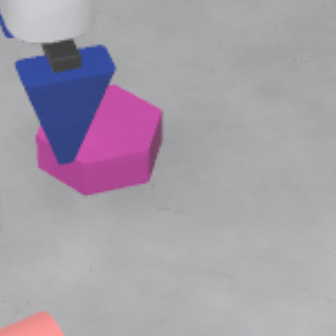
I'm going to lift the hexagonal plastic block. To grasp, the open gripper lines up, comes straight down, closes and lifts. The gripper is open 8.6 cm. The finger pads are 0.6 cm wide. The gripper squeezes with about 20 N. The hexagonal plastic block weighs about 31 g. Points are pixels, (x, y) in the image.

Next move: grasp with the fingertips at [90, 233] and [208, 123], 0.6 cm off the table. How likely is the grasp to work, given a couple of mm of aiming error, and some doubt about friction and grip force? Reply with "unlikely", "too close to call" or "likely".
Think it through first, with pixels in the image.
Way in: clear.
The fingers overlap it by 1.2 cm from their tips.
They only catch its edge, so the first finger pushes it aside.
Answer: unlikely
